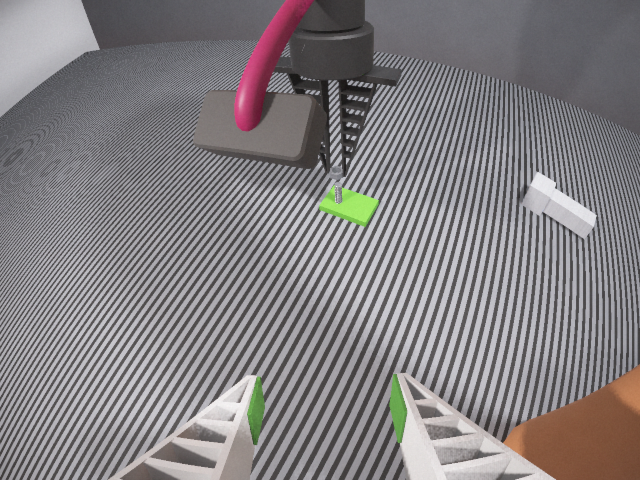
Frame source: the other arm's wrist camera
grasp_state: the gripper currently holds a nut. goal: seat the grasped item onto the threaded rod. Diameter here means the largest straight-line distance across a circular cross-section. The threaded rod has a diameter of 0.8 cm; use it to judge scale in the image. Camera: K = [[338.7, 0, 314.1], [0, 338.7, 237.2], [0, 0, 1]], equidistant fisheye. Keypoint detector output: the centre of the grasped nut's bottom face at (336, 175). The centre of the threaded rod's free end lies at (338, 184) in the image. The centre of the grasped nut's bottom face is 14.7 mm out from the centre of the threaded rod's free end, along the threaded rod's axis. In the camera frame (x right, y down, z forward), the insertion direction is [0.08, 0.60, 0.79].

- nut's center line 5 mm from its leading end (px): (336, 171)
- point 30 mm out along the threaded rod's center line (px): (337, 162)
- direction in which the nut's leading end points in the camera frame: [0.07, 0.63, 0.78]
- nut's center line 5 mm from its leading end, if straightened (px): (336, 171)
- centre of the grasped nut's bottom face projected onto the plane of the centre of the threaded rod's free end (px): (337, 186)
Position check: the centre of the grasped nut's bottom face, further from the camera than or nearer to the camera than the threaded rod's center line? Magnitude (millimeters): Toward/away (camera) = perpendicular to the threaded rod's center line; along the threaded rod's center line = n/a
2.6 mm nearer
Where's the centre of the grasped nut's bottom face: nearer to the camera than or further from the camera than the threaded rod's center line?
nearer
